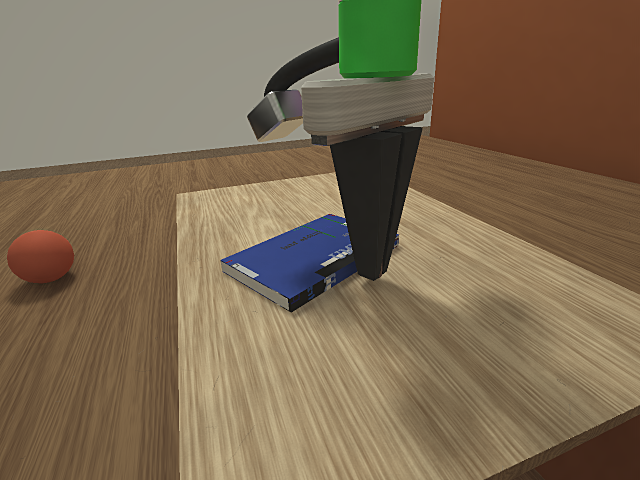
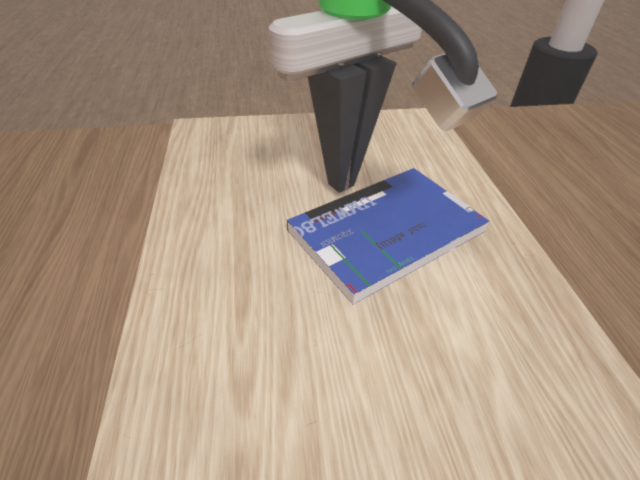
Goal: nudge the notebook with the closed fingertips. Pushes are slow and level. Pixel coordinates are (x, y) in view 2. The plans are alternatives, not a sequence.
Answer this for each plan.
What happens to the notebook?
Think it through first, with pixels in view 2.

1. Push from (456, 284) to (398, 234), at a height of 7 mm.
Center of mass: (388, 225)
The line of the push goes through the center of mass.
That leaves almost no lever to turn it.
Answer: It slides along with almost no turn.

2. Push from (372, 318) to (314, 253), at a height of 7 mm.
Center of mass: (388, 225)
Looking along the push, its line passes 68 mm left of the center of mass.
Pushing on the left turns it clockwise.
Answer: It slides, and turns clockwise by about 30° (seen from above).

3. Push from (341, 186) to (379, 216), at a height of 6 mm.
Center of mass: (388, 225)
Looking along the push, its line passes 2 mm left of the center of mass.
That leaves almost no lever to turn it.
Answer: It slides along with almost no turn.

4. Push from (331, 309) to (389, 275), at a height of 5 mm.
Center of mass: (388, 225)
Looking along the push, its line passes 39 mm right of the center of mass.
Pushing on the right turns it counterclockwise.
Answer: It slides, and turns counterclockwise by about 15° (seen from above).

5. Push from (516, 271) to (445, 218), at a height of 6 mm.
Center of mass: (388, 225)
Looking along the push, its line passes 46 mm right of the center of mass.
Pushing on the right turns it counterclockwise.
Answer: It slides, and turns counterclockwise by about 20° (seen from above).

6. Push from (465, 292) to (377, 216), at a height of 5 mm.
Center of mass: (388, 225)
The line of the push goes through the center of mass.
That leaves almost no lever to turn it.
Answer: It slides along with almost no turn.

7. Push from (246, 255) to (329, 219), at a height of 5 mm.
Center of mass: (388, 225)
Looking along the push, its line passes 32 mm left of the center of mass.
Pushing on the left turns it clockwise.
Answer: It slides, and turns clockwise by about 10° (seen from above).

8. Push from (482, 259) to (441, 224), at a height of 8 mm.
Center of mass: (388, 225)
Looking along the push, its line passes 38 mm right of the center of mass.
Pushing on the right turns it counterclockwise.
Answer: It slides, and turns counterclockwise by about 15° (seen from above).
